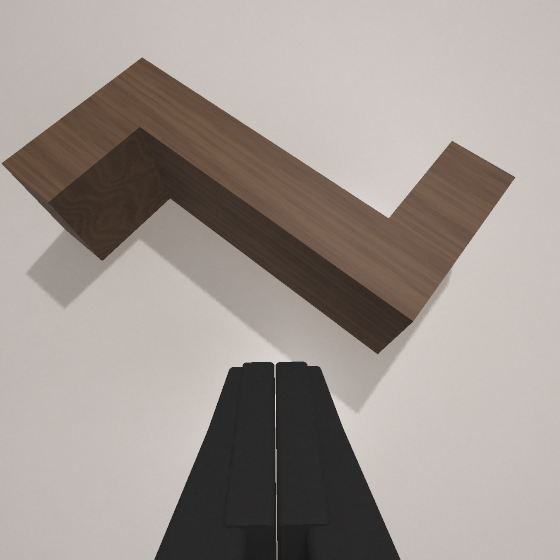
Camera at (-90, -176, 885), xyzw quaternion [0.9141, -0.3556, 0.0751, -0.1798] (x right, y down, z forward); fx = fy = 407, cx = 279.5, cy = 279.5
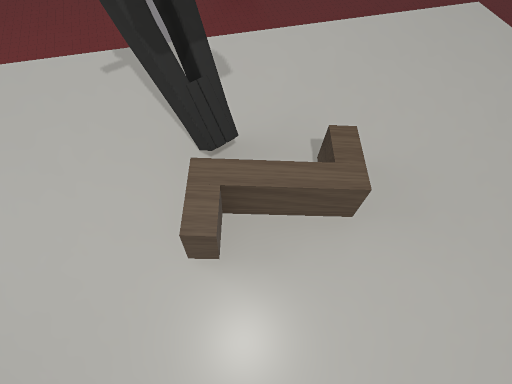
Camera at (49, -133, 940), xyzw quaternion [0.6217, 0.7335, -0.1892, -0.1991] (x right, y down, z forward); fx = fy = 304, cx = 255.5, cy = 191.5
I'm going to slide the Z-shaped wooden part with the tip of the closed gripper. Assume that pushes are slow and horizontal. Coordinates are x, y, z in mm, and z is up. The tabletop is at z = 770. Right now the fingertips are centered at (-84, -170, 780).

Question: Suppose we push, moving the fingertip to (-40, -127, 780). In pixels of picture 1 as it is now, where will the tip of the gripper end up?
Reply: (287, 197)

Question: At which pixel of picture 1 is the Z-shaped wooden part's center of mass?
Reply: (260, 206)

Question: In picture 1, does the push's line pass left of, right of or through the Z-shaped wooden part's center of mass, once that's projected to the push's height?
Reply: Right of it

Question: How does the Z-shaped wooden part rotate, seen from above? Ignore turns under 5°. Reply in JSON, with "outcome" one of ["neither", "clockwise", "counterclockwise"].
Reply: {"outcome": "counterclockwise"}

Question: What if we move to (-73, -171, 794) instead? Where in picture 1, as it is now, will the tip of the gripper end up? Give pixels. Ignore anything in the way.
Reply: (318, 371)
